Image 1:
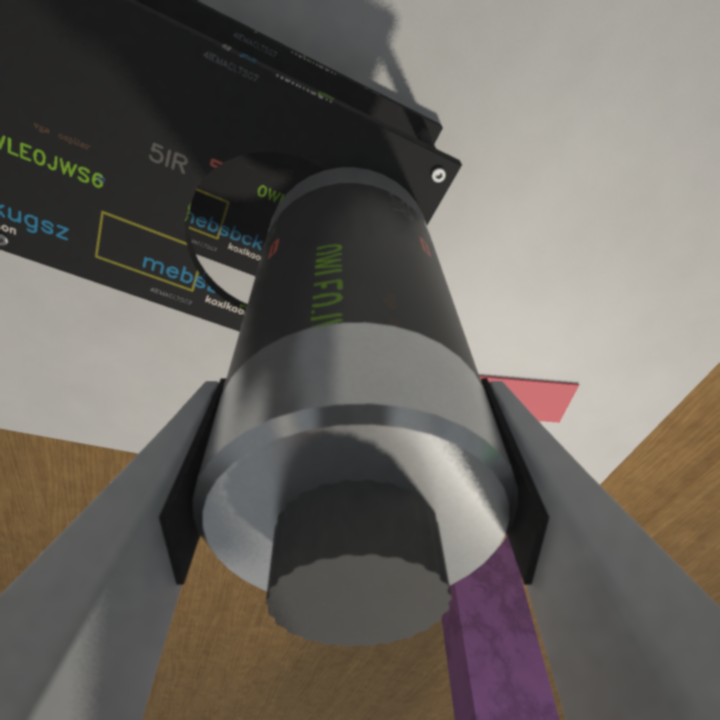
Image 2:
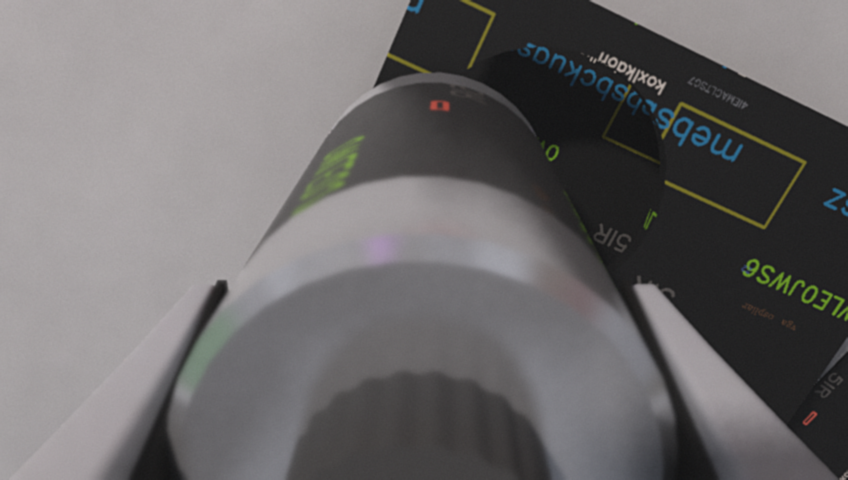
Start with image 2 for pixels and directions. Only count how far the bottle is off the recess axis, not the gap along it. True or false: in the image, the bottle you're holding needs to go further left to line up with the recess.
False

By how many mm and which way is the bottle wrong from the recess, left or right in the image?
24 mm left

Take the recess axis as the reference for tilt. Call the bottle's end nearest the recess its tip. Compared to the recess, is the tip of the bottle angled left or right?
Right.

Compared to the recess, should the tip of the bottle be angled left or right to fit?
Left.
